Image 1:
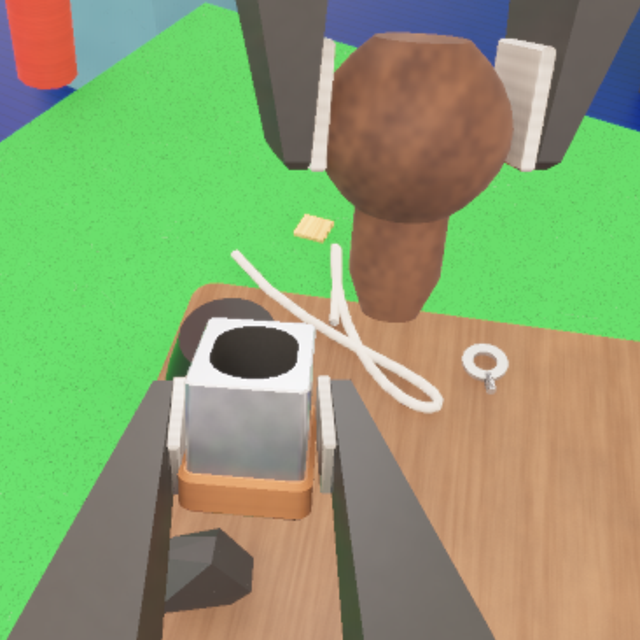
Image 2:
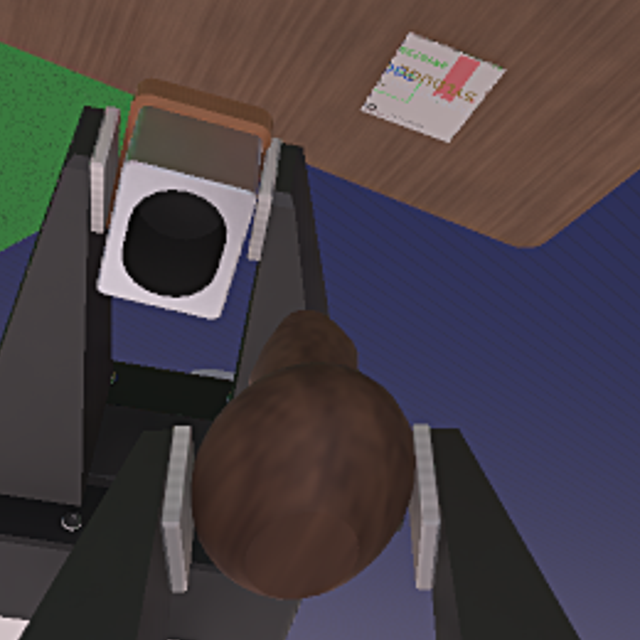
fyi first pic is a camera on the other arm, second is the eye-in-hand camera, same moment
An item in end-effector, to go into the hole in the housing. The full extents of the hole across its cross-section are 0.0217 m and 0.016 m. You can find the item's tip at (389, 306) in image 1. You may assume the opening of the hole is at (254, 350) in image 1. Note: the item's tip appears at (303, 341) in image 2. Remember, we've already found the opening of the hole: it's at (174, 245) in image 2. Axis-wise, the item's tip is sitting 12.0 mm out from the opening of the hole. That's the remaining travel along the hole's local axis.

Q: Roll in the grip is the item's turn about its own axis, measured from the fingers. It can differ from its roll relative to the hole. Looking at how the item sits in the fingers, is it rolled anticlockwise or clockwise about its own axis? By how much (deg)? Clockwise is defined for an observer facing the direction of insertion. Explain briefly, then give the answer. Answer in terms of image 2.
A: Across its tip, its midline runs from (275, 332) to (330, 349)
Square in the fingers, that would run from (273, 341) to (332, 341)
So it's rolled about 22° clockwise
Answer: clockwise, 22°

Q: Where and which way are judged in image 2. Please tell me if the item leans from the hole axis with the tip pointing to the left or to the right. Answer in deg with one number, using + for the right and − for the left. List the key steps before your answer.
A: Tip at (303, 341)
30 mm back along its center line: (302, 480)
If it were straight, that would be at (298, 479)
The difference has a component of 4.0 px to the right
At about 7.14 px/mm, that's 4.0 / 7.14 = 0.6 mm
Its tail end leans asin(0.6 / 30) = 1° that way, so its tip points to the left
Answer: -1

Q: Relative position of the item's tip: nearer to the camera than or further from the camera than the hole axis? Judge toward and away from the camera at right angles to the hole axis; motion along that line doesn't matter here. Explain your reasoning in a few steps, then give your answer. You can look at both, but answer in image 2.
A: Image 2: tip at (303, 341), hole at (174, 245)
Image 1: tip at (389, 306), hole at (254, 350)
Let g be the gap along the axis, d the offset away from image 2's camera, and s the offset to the right in image 2
s ≈ 22.5 mm
In image 2 it looks 10.8 mm out along the axis: 0.59 g + 0.8 d - 0.09 s = 10.8
In image 1 it looks 8.1 mm out along the axis: 0.89 g - 0.45 d + 0.03 s = 8.1
Solving: g = 12.0 mm, d = 7.2 mm
Answer: further

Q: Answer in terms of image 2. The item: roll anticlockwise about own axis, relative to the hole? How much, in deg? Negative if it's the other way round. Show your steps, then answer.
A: Across its tip, its midline runs from (275, 332) to (330, 349)
Matched to the hole, that would run from (274, 334) to (331, 347)
So it's rolled about 5° clockwise
Answer: -5

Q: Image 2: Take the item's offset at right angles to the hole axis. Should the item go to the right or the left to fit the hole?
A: It should go to the left.

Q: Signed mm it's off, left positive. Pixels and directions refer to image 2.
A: -22.5 mm

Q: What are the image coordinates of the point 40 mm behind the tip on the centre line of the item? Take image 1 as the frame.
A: (419, 62)

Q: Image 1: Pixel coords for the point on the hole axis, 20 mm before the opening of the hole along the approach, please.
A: (257, 247)

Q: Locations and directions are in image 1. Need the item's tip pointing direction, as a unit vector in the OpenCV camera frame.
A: [-0.05, 0.91, 0.41]

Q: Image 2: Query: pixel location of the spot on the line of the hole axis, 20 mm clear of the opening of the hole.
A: (158, 322)

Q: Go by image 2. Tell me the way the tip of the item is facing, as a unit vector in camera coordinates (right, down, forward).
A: [-0.02, -0.63, 0.77]

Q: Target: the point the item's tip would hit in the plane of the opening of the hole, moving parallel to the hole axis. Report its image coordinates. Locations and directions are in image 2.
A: (304, 295)

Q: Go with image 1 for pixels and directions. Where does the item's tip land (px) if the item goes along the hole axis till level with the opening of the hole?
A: (383, 368)
